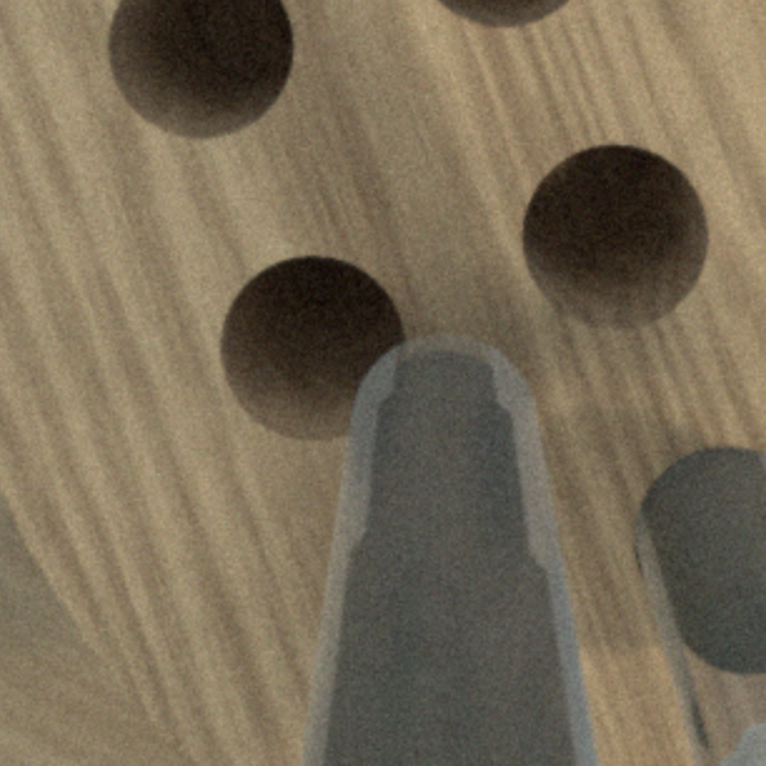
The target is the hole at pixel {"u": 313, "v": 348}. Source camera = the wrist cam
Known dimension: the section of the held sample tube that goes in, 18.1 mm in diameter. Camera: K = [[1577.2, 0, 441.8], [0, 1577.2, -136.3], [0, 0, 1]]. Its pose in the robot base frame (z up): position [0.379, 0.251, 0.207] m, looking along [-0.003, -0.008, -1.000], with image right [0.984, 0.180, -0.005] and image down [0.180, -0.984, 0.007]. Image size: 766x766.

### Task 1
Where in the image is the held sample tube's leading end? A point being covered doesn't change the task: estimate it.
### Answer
(443, 423)

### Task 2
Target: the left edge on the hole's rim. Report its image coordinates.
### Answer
(221, 335)

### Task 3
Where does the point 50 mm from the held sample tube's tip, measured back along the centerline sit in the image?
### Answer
(448, 697)

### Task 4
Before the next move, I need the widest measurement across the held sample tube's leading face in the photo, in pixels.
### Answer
166 px

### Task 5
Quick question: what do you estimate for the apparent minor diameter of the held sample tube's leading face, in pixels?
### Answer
165 px

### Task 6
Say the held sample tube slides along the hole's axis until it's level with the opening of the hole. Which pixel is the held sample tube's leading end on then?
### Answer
(444, 408)

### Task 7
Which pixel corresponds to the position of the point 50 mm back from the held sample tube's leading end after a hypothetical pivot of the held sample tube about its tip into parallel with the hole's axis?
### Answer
(440, 697)

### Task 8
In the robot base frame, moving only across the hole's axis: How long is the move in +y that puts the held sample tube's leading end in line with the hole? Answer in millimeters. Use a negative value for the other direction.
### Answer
3.6

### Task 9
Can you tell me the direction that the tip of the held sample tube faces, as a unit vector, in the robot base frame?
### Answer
[-0.01, 0.00, -1.00]

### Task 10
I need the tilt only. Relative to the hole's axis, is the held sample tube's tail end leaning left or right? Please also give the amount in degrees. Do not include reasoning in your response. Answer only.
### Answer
Right, 1°

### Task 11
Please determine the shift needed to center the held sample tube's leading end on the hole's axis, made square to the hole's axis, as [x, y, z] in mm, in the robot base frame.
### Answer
[-14.0, 3.6, 0.0]

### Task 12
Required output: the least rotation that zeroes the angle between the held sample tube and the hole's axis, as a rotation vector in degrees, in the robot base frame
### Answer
[0, -1, 0]

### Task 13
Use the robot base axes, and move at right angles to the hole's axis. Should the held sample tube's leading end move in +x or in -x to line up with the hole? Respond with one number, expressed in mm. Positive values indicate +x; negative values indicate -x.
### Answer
-14.0

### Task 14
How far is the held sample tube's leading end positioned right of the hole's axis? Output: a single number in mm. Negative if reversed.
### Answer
13.8

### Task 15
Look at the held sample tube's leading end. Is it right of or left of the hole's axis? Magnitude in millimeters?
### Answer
Right, 13.8 mm

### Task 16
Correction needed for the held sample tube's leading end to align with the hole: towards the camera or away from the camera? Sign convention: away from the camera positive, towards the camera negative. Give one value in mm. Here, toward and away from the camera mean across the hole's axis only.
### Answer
-4.2

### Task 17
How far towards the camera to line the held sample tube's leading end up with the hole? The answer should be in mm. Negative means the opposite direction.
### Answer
4.2

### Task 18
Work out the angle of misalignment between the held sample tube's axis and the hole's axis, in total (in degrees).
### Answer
1°
